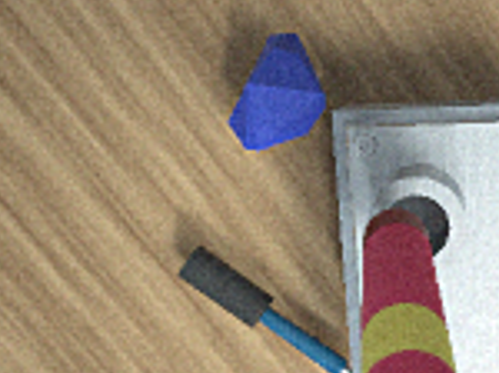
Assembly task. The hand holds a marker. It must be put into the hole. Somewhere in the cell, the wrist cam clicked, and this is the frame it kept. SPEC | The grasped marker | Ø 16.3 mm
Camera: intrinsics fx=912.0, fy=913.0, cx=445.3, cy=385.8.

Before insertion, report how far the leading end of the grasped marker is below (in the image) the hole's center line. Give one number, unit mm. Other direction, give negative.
0.8
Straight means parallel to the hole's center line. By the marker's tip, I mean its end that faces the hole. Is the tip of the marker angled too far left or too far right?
Too far left
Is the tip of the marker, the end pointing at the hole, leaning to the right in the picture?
No
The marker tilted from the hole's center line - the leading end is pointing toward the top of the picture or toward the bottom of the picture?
up
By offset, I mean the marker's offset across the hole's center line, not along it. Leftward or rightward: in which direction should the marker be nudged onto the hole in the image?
Rightward
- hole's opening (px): [417, 228]
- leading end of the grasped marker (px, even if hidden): [395, 239]
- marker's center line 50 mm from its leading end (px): [402, 310]
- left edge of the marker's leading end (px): [367, 240]
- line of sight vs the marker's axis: 16°
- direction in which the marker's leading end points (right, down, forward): [-0.08, -0.43, 0.90]
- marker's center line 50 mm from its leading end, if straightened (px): [381, 286]
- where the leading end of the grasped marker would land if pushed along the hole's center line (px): [398, 231]
